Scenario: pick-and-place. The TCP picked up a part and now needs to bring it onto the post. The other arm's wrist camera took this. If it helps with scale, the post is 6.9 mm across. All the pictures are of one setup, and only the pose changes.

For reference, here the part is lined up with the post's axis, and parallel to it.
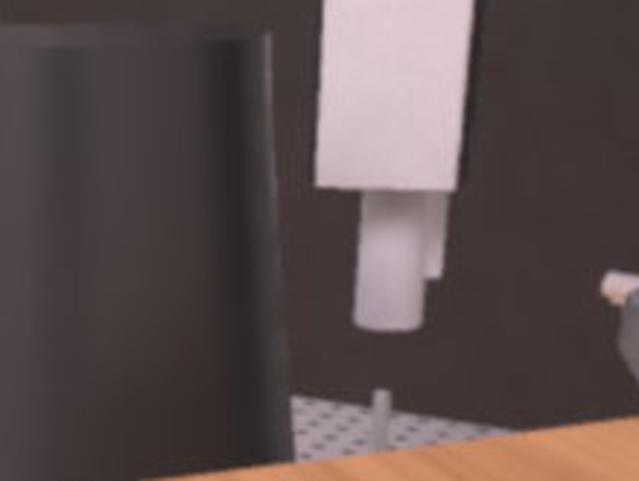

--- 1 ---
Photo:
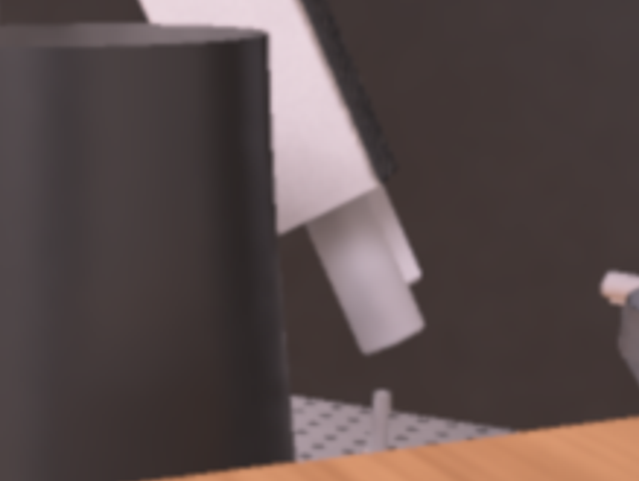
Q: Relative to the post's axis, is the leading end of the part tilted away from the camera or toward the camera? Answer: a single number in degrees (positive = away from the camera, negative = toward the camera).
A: -6

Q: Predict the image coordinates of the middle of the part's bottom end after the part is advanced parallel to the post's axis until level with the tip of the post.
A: (389, 394)

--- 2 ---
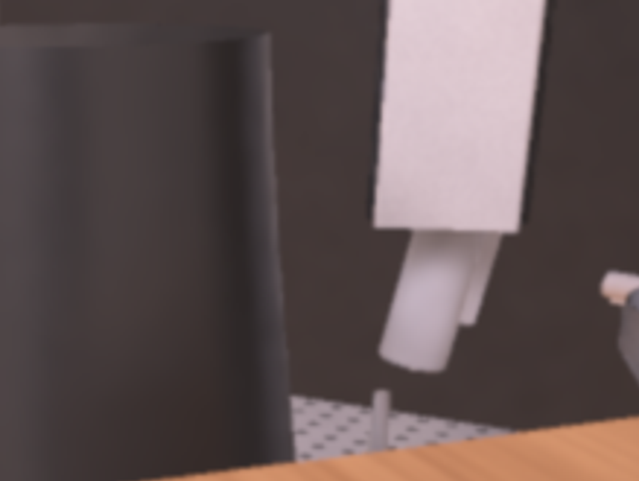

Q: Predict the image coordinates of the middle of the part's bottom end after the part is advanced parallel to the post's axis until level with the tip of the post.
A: (407, 403)

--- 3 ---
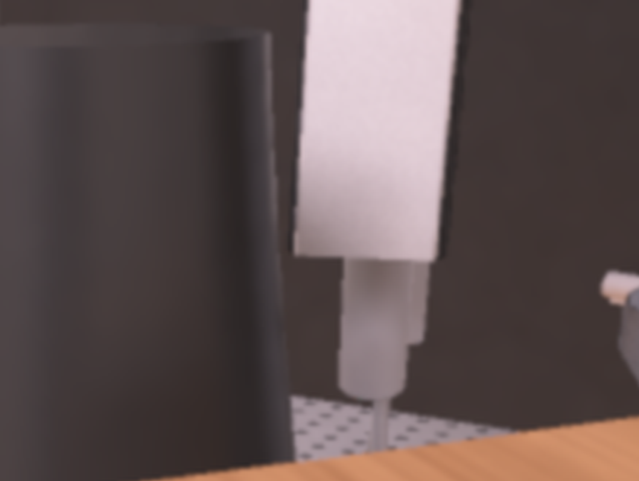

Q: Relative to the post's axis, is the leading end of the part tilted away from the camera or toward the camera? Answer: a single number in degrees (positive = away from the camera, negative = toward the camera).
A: +13

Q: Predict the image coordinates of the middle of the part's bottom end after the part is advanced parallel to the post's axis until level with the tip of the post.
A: (371, 392)

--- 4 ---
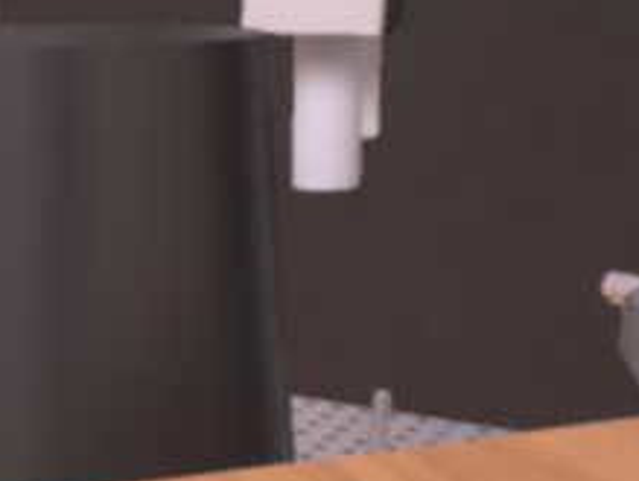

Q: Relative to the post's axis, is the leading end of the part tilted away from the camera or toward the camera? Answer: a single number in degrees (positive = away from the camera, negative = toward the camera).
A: 0

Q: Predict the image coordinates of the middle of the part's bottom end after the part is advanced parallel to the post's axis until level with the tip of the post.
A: (315, 378)

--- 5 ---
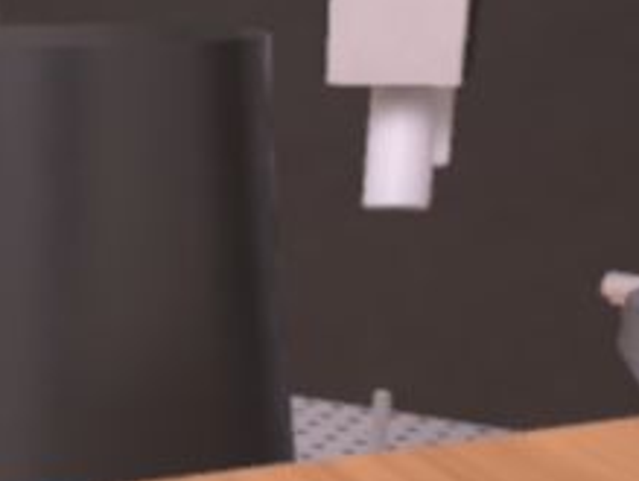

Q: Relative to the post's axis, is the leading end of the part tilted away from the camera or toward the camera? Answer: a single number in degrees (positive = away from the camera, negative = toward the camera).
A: -13

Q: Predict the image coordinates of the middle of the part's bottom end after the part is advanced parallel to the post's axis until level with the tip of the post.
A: (382, 372)

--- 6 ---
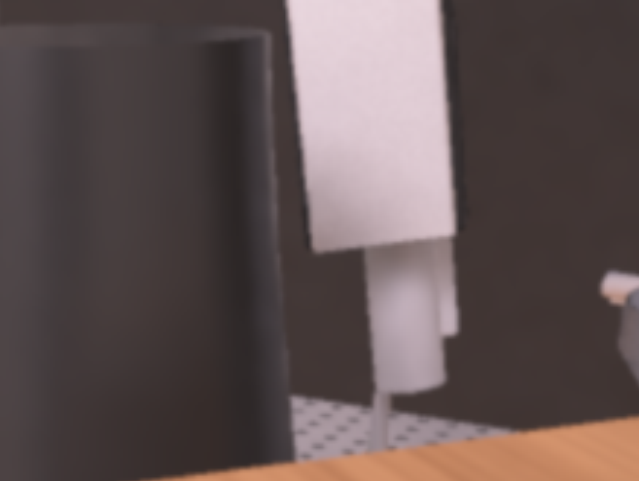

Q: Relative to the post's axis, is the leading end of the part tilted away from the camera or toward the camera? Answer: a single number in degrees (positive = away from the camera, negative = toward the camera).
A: -6

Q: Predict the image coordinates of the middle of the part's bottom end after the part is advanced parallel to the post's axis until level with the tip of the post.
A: (408, 411)

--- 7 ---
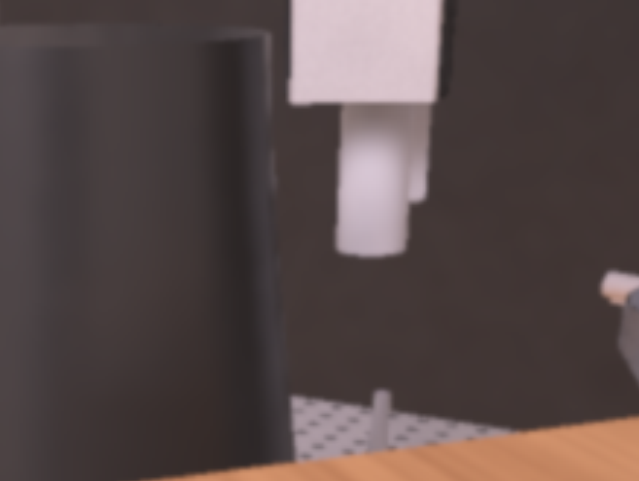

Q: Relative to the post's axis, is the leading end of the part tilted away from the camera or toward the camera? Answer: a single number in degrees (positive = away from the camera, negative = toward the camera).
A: +1

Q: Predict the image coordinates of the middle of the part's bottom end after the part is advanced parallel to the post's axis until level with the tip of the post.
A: (360, 396)
